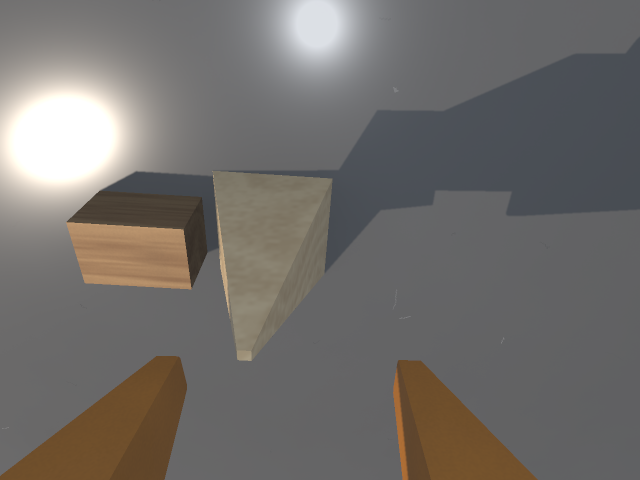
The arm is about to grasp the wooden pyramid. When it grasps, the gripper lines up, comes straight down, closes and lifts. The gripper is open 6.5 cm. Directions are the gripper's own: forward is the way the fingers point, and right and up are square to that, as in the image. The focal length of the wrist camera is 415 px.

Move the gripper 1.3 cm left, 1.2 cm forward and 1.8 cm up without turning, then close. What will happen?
It's held firmly, and lifts cleanly.

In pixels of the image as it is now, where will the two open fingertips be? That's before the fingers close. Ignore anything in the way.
(144, 299) and (354, 302)

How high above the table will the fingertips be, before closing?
6.0 cm
